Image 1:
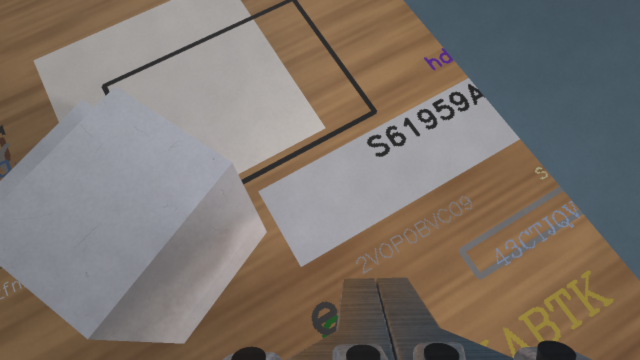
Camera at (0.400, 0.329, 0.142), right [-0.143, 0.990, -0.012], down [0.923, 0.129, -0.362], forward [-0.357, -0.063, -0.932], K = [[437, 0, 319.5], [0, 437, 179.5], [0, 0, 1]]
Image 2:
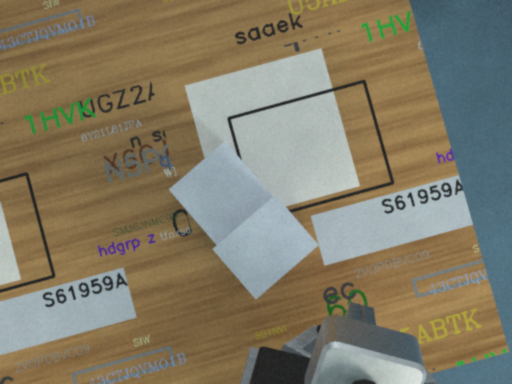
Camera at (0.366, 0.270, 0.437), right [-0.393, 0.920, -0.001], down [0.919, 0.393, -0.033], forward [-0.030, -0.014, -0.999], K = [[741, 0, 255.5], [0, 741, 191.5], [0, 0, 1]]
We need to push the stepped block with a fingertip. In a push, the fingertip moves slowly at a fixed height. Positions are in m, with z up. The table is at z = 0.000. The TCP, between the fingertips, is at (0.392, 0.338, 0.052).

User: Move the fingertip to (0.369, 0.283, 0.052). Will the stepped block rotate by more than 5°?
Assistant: Yes.
